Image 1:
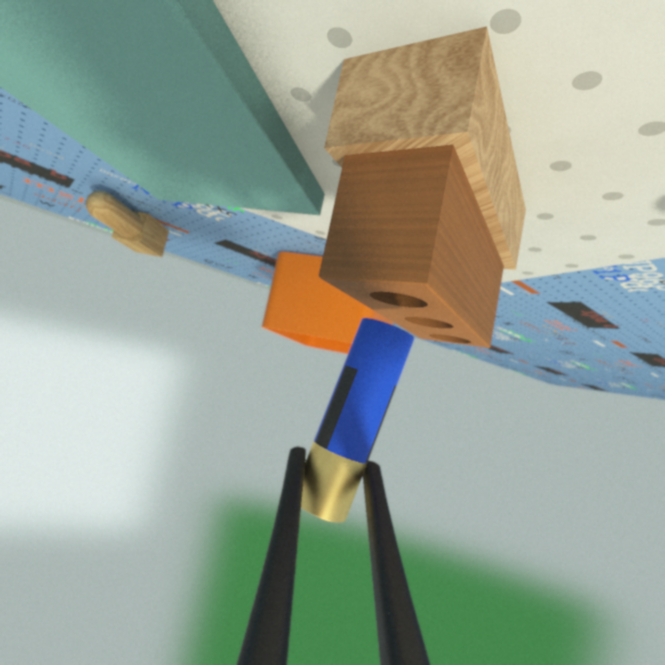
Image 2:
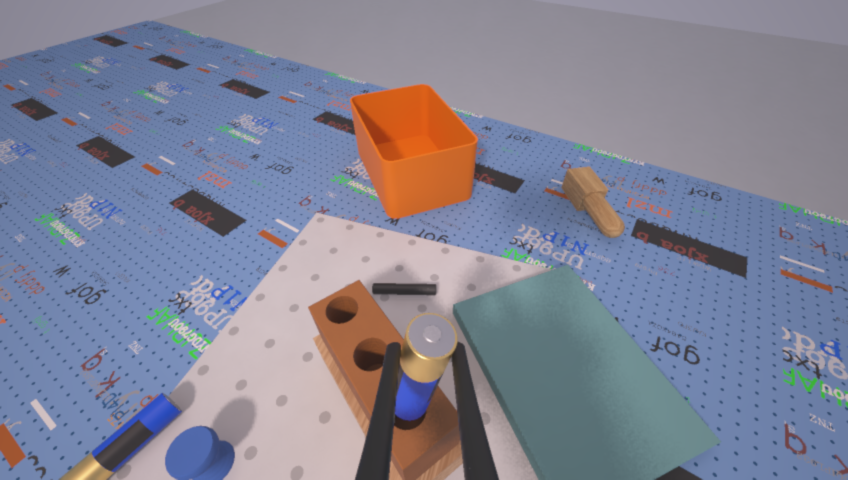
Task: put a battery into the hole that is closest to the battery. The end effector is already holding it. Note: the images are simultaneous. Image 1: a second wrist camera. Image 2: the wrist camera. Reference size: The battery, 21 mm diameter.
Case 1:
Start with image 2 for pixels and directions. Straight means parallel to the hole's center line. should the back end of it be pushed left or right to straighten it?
left

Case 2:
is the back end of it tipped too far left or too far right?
right

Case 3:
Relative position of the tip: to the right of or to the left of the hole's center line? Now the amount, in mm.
1.6 mm right
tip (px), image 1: (388, 328)
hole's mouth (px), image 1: (398, 300)
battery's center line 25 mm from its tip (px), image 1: (364, 390)
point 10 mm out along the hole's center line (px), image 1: (393, 325)
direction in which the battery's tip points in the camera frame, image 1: [0.37, -0.92, 0.11]
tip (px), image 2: (408, 399)
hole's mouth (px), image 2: (406, 408)
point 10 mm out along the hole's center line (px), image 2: (406, 402)
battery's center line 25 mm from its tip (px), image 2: (415, 380)
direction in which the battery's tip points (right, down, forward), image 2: [-0.16, 0.68, 0.71]
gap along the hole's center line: 11.2 mm
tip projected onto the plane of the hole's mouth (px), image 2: (409, 406)
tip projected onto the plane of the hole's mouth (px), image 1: (393, 299)

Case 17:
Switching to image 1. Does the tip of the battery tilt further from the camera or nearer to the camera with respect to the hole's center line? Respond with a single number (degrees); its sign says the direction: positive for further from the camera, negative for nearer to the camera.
2

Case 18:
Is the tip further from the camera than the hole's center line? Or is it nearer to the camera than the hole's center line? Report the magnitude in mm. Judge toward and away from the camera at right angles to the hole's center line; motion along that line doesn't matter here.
0.5 mm further
